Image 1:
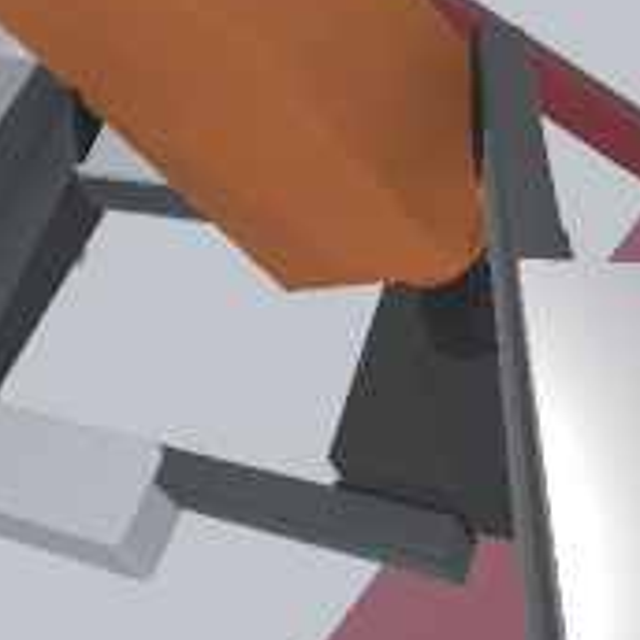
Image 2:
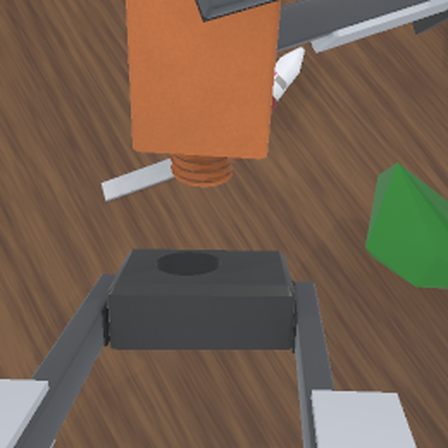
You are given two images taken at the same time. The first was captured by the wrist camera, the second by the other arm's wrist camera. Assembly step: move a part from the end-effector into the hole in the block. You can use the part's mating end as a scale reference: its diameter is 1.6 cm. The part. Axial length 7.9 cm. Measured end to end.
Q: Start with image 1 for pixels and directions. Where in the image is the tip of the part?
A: (443, 239)
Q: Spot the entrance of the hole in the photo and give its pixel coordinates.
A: (469, 308)
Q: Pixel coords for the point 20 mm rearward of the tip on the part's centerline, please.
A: (364, 155)
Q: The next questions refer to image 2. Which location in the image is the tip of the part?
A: (202, 171)
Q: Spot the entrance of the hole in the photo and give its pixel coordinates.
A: (188, 263)
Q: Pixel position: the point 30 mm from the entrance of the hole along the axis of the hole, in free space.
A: (187, 148)
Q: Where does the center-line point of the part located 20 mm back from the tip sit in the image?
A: (204, 96)
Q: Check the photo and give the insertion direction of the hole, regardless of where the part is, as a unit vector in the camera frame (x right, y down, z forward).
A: [-0.04, 0.95, 0.32]
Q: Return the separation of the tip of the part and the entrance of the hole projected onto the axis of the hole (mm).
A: 24
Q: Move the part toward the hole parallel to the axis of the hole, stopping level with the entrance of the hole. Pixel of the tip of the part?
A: (202, 260)
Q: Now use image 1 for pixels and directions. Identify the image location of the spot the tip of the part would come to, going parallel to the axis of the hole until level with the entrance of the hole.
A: (478, 330)
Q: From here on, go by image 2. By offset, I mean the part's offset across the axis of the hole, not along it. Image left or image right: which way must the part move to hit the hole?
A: Image left
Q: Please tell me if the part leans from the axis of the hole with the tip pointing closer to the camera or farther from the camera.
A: farther
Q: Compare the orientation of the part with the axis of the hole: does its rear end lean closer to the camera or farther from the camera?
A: closer
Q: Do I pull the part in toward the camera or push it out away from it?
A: Pull it in toward the camera, 2 mm.
